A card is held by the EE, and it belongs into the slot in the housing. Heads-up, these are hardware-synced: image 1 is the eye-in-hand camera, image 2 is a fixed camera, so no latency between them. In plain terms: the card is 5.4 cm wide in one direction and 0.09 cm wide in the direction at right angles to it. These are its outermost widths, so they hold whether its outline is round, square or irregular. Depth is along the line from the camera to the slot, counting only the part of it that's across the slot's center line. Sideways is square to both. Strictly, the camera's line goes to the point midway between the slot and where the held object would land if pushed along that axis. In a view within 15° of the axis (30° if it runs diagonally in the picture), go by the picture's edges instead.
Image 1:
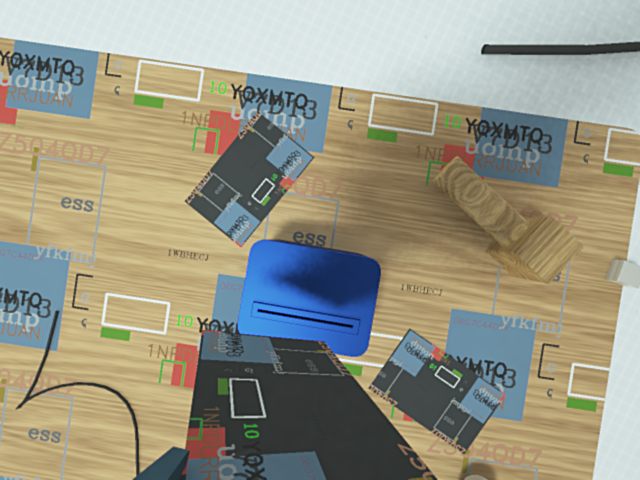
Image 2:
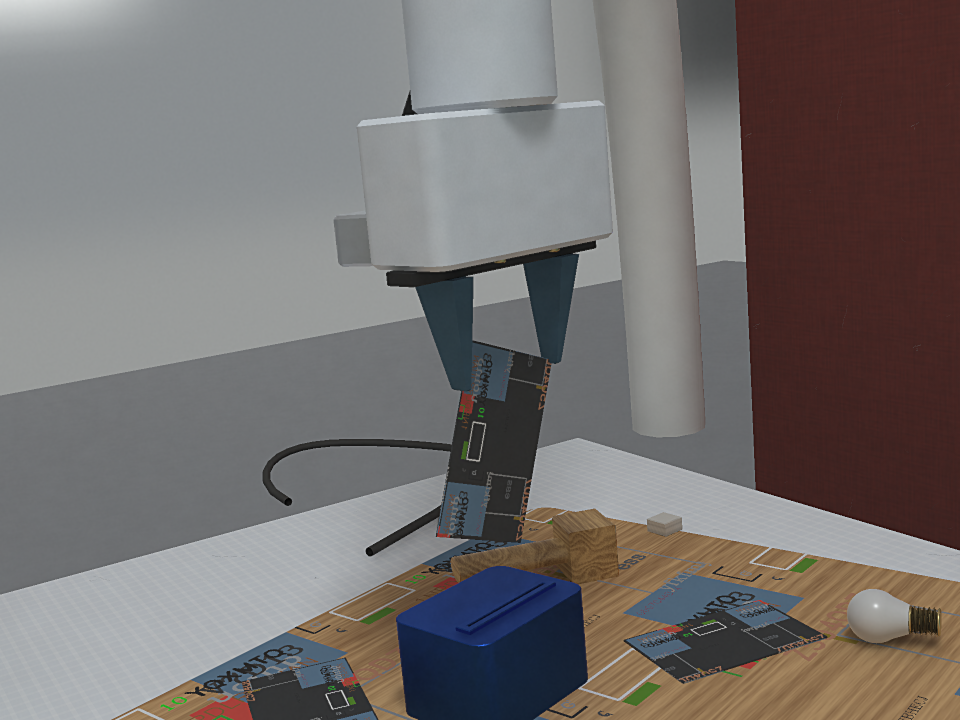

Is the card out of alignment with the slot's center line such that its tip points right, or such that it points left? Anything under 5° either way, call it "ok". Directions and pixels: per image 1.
Left
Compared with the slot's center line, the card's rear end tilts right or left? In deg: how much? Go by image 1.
21° right
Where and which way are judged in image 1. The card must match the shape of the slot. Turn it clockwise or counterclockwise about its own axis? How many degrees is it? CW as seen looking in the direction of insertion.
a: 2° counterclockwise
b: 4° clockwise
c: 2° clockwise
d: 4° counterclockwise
d
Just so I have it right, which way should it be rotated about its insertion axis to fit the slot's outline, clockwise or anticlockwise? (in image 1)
Anticlockwise
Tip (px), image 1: (267, 336)
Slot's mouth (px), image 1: (305, 318)
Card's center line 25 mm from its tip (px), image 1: (279, 366)
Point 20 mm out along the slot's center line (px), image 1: (302, 330)
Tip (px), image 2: (479, 539)
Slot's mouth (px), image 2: (507, 603)
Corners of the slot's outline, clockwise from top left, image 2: (468, 624), (541, 583), (543, 583), (470, 625)
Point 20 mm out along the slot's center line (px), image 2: (503, 562)
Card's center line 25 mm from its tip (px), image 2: (489, 484)
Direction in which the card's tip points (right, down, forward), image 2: [-0.17, 0.98, -0.05]
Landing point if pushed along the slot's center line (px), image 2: (486, 615)
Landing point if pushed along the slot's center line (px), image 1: (280, 314)
